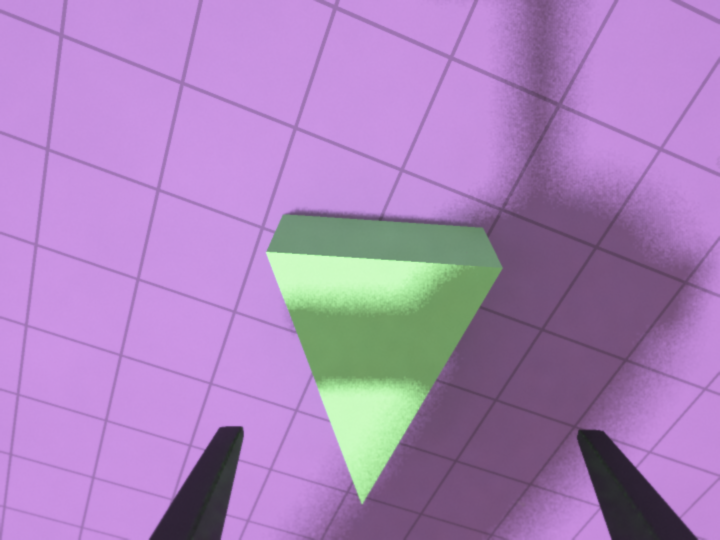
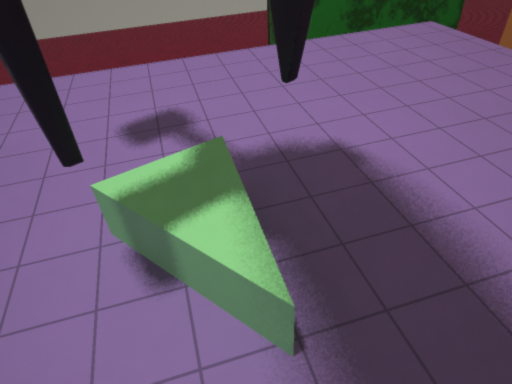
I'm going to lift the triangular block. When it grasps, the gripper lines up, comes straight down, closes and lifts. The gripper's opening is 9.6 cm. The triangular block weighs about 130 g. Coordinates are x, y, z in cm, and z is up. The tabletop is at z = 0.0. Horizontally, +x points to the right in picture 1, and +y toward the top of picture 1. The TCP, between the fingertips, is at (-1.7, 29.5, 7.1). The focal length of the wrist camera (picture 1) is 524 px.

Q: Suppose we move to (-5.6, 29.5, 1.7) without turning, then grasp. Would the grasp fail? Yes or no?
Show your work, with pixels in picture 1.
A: Open fingertips: (174, 327) and (424, 328)
Their height above the table: 1.7 cm
Way in: a finger hits the triangular block at (443, 350).
Answer: Yes

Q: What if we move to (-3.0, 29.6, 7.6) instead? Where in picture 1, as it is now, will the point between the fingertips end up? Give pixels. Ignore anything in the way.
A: (363, 440)

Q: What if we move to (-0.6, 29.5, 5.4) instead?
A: (442, 395)

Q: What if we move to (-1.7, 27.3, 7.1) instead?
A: (406, 485)

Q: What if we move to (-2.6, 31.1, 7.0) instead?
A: (378, 382)

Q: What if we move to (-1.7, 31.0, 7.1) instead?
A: (411, 389)

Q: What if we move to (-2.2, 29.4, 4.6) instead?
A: (389, 378)

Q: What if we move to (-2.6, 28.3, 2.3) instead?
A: (378, 364)

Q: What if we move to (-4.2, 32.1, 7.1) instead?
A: (319, 357)
